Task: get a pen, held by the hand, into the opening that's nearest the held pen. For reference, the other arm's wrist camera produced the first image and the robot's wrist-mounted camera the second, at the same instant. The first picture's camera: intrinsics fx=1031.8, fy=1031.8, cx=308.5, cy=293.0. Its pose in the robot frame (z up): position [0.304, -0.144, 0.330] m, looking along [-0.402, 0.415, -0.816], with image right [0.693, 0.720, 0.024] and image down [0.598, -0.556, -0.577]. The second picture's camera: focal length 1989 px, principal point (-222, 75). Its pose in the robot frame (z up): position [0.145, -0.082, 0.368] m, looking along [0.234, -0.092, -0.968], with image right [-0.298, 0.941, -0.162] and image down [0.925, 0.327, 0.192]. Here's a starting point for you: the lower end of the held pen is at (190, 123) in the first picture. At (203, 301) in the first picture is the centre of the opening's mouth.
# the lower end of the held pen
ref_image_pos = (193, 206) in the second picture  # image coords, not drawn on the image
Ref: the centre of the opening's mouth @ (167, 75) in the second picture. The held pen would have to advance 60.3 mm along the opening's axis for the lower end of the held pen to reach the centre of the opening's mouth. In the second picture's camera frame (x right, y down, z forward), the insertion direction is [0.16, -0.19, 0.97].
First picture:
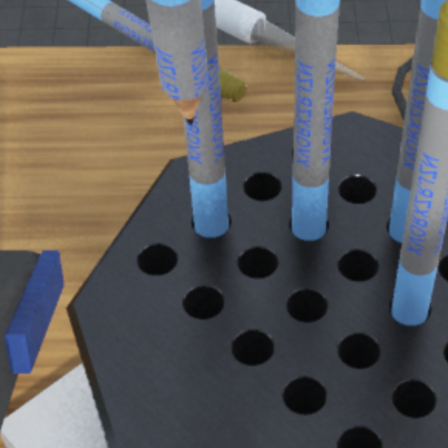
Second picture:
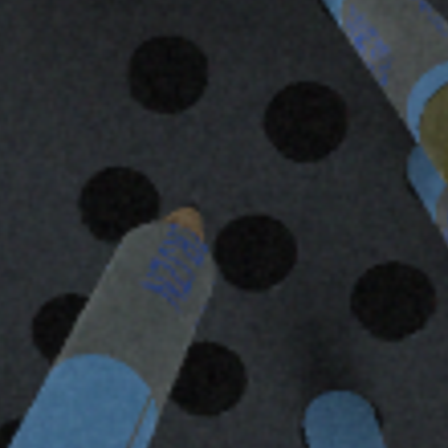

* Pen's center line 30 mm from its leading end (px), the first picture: (177, 29)
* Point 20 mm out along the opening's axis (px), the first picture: (198, 251)
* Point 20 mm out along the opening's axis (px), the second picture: (172, 109)
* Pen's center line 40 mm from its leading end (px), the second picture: (103, 396)
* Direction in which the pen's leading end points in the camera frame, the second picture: [0.36, -0.30, 0.89]
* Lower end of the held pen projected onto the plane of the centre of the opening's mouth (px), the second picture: (174, 80)
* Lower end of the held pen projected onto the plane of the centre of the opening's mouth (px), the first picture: (207, 300)

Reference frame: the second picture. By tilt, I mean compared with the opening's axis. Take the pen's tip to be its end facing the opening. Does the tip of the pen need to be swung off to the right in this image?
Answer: No.

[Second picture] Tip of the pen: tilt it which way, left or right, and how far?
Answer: 12° to the left

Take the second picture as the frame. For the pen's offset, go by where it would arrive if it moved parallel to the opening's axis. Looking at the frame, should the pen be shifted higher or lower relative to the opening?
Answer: Higher

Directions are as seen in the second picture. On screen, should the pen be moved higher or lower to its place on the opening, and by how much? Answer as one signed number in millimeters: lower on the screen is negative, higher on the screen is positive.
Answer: +0.7 mm

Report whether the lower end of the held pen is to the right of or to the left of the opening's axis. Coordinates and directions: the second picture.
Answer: Right

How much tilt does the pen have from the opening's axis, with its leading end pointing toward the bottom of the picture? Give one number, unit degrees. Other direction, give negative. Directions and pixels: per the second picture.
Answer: -7

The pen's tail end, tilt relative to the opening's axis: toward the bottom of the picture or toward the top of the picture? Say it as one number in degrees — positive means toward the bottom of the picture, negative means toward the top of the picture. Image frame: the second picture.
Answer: +7
